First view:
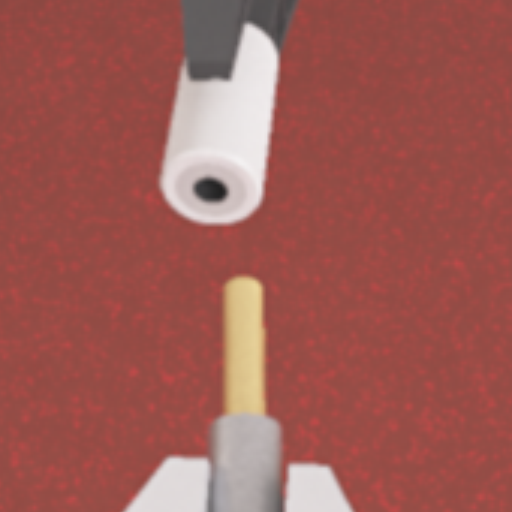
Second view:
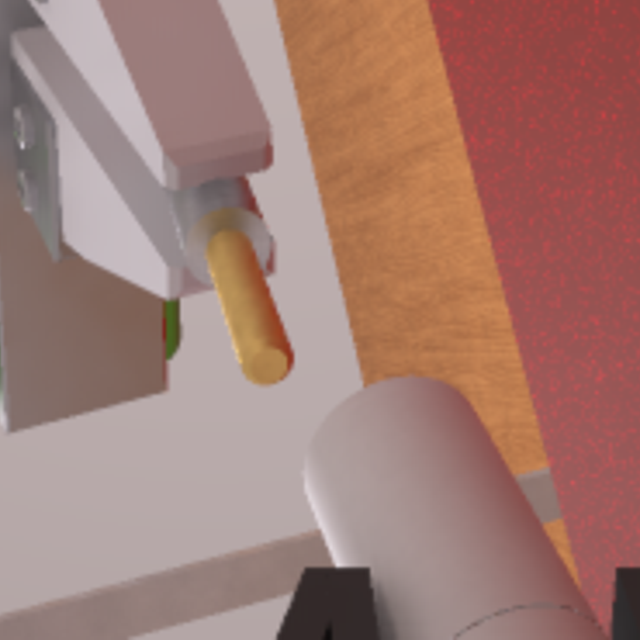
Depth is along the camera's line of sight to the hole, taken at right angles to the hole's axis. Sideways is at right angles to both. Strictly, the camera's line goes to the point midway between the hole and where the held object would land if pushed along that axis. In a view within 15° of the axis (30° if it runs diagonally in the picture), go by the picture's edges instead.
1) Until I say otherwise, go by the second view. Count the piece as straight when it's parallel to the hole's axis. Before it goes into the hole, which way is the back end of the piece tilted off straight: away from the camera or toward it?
The back end is tilted 7° away from the camera.
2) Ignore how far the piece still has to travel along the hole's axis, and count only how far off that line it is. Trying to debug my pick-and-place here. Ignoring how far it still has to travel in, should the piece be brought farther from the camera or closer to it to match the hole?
Closer
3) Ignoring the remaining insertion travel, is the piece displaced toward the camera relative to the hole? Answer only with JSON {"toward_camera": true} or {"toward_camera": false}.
{"toward_camera": false}
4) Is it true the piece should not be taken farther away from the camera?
Yes
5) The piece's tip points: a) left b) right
a
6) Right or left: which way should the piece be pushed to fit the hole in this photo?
It should be pushed to the right.
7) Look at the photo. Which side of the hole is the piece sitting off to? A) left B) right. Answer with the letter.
A
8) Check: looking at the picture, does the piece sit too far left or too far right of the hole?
Too far left
